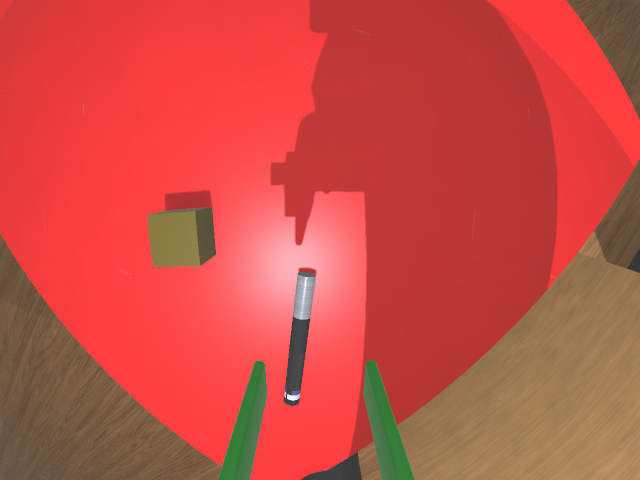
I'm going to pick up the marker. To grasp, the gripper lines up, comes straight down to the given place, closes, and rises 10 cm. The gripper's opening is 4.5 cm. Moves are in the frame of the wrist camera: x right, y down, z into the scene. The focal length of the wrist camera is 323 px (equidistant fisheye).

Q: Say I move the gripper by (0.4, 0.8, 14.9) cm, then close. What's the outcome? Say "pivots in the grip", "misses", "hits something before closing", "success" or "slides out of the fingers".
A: hits something before closing
